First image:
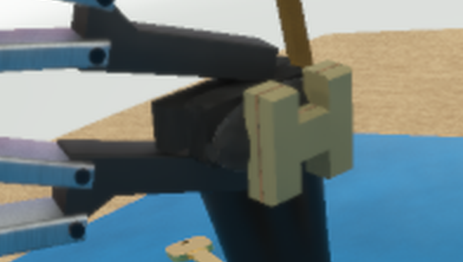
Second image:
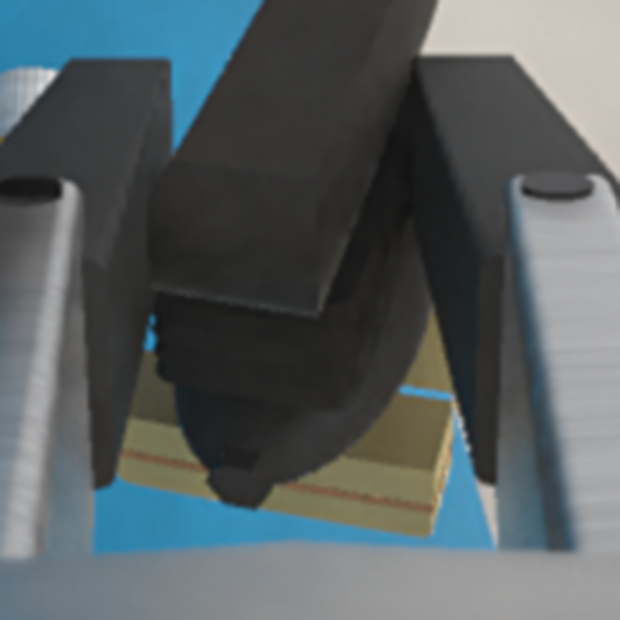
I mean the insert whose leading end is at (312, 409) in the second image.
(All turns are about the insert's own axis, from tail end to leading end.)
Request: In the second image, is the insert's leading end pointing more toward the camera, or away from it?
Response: Away
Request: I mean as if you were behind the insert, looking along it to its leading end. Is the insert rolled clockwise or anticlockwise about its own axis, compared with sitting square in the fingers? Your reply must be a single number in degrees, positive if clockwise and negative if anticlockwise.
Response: 15.5
